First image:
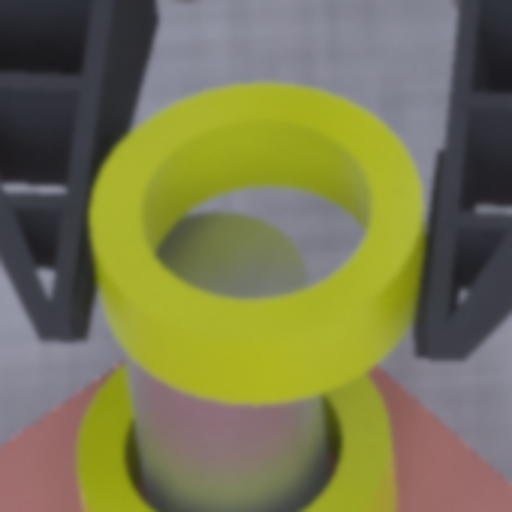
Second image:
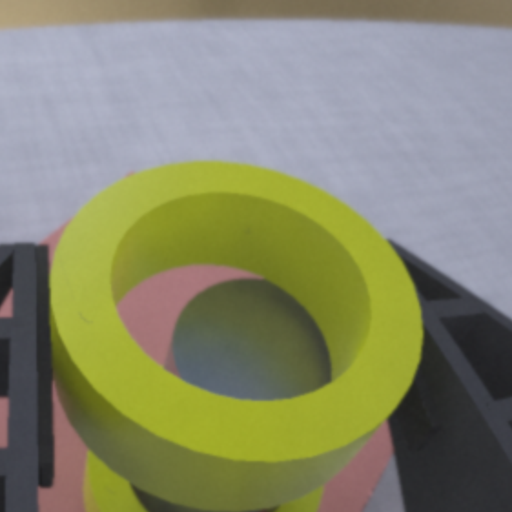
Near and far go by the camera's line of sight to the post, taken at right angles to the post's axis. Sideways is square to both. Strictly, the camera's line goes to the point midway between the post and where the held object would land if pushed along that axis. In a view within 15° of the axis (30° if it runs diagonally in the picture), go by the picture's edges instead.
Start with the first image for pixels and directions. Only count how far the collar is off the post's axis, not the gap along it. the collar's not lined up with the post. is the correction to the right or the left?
to the left

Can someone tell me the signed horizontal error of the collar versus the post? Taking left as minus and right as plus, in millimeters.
+5.8 mm
